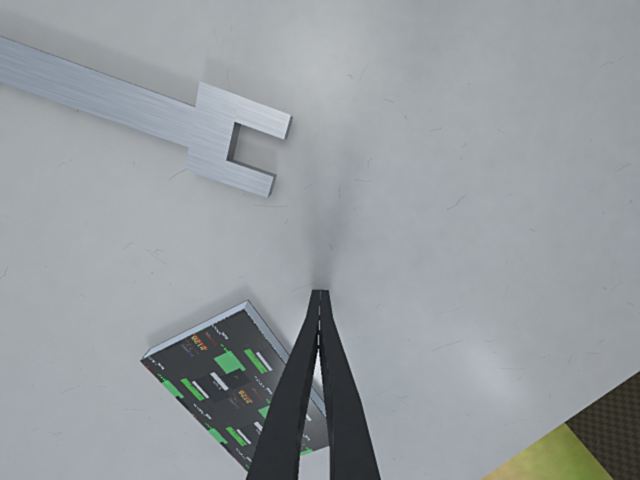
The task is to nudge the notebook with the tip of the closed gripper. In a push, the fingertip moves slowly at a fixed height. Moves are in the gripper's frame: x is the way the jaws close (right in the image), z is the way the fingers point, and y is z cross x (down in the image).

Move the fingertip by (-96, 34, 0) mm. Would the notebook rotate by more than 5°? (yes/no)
yes

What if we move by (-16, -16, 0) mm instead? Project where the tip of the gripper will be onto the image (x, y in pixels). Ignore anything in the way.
(294, 281)
